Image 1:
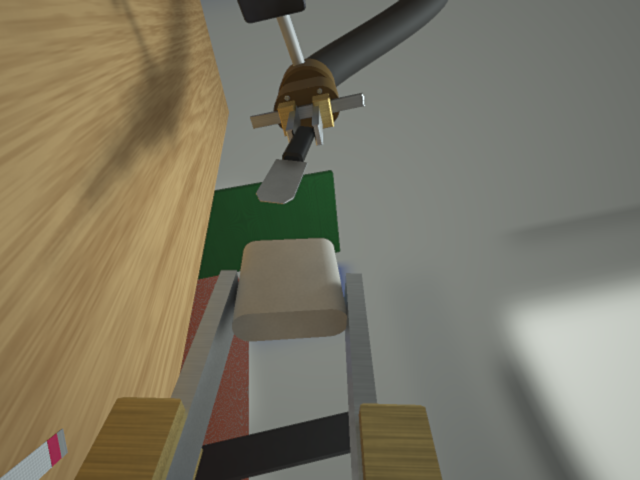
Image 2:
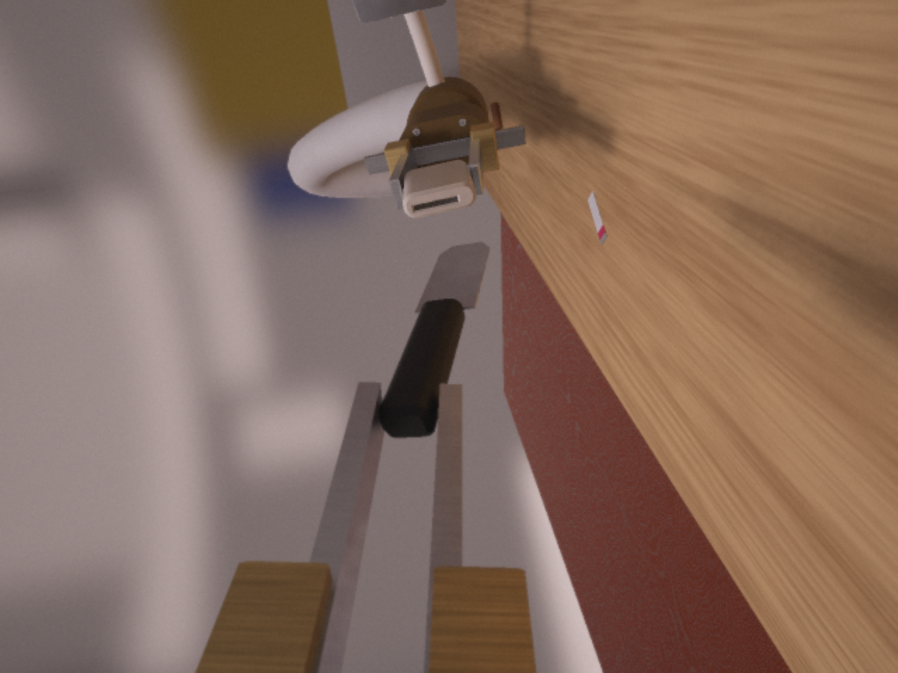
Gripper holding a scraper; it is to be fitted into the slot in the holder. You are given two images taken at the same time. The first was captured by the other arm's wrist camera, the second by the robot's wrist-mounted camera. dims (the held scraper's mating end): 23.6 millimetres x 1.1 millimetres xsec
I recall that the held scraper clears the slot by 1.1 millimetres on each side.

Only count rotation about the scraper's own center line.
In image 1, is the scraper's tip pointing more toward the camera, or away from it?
toward

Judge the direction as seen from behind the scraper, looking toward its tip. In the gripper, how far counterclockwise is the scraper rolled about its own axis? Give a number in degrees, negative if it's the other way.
14
